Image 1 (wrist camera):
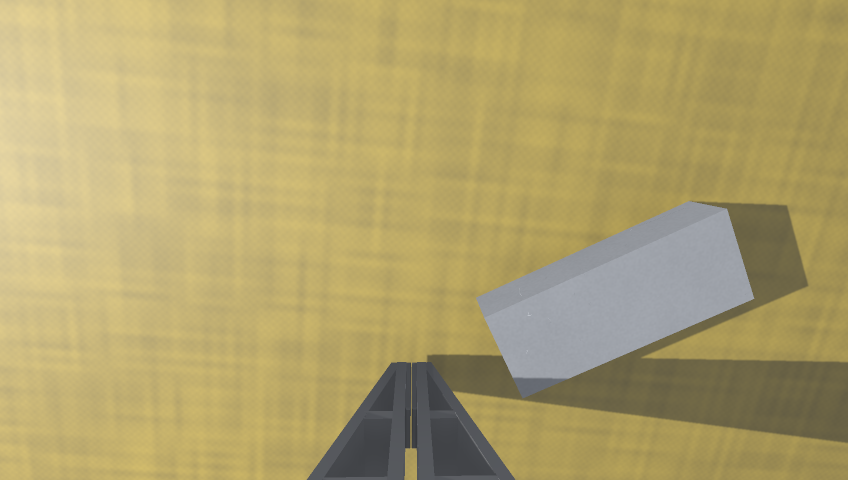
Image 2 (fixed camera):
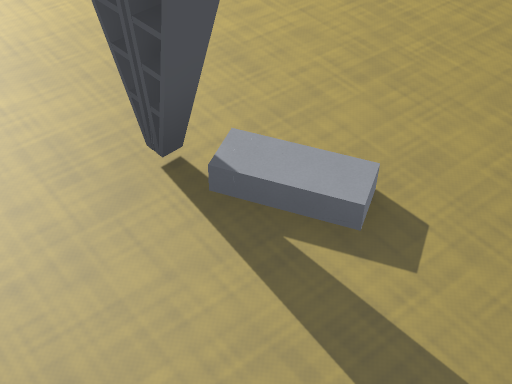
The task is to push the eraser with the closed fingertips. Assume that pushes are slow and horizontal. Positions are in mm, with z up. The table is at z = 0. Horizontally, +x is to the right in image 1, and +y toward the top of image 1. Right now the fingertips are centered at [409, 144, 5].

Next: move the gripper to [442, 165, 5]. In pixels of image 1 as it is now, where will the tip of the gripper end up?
[541, 302]

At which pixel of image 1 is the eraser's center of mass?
[607, 298]

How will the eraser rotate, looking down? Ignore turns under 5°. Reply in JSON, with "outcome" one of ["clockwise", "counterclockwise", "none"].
{"outcome": "clockwise"}
